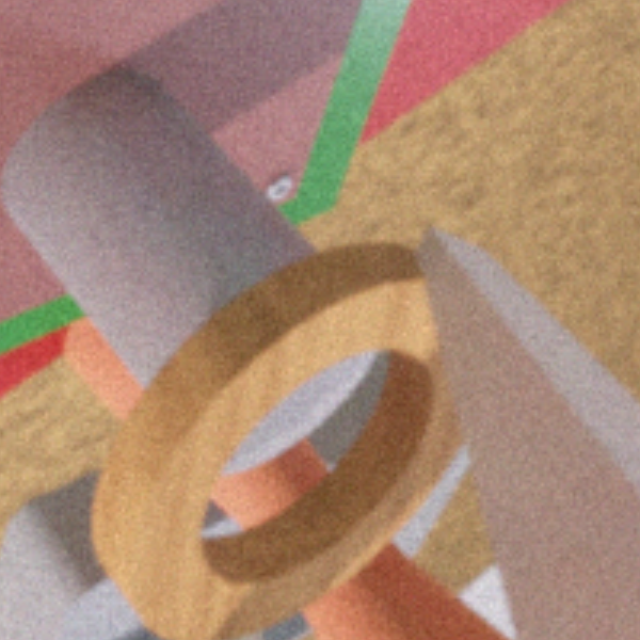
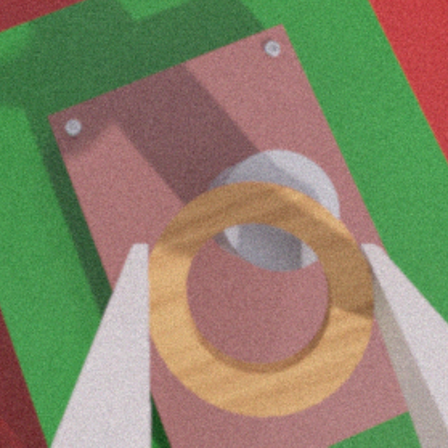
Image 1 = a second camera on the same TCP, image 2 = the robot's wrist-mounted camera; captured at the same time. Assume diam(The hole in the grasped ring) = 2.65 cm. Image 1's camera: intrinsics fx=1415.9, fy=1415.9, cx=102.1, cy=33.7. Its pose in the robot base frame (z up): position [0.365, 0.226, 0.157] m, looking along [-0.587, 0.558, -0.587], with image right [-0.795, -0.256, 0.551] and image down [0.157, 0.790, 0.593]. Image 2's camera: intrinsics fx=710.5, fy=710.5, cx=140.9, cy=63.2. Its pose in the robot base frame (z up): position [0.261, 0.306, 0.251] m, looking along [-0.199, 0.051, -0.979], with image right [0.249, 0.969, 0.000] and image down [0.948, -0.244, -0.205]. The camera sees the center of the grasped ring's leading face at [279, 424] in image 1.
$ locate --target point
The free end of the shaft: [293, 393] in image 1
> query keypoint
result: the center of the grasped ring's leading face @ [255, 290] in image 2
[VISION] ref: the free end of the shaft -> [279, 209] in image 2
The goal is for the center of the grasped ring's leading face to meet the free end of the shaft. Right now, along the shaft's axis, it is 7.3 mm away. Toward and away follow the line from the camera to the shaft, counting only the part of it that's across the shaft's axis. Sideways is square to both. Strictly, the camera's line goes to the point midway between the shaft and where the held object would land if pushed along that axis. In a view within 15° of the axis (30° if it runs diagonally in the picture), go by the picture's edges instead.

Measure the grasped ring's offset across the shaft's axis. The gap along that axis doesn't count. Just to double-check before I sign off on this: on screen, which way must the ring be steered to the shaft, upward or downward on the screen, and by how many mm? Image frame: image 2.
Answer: Upward, 15 mm
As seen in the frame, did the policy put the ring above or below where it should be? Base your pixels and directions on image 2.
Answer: Below
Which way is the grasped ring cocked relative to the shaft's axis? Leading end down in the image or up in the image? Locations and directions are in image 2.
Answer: up
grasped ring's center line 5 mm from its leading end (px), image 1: [313, 461]
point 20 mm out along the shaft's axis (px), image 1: [424, 547]
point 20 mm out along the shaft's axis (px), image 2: [301, 209]
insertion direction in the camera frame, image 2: [0.00, 0.21, 0.98]
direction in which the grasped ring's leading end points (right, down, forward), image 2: [0.14, 0.10, 0.99]
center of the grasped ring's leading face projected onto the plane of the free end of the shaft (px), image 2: [250, 286]
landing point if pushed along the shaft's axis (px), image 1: [232, 366]
